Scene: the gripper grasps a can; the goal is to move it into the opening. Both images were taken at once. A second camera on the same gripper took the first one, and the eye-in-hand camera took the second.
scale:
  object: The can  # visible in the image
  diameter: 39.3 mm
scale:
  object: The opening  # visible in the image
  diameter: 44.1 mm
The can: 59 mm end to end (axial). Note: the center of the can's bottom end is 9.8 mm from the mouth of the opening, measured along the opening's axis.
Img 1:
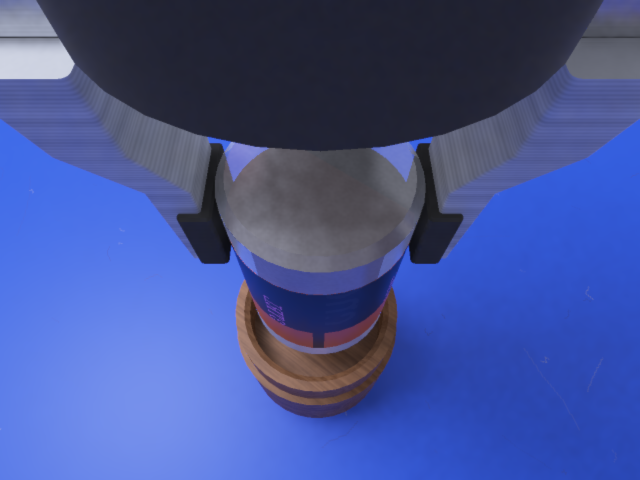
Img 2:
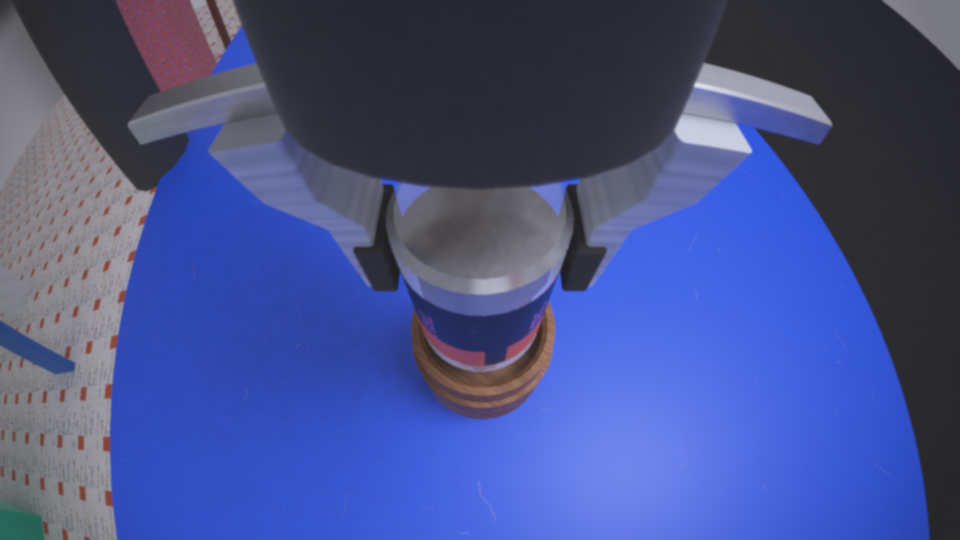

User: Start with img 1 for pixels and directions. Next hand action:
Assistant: It's lined up and straight, so guide it straight in.
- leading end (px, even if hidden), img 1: (319, 291)
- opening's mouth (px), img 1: (316, 306)
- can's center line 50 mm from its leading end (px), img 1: (320, 199)
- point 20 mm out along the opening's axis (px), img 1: (316, 282)
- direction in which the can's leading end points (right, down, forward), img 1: [0.00, 0.49, 0.87]
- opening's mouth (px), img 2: (483, 323)
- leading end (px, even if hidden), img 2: (480, 316)
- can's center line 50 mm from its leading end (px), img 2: (479, 229)
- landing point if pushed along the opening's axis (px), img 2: (480, 327)
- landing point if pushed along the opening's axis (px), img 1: (319, 302)
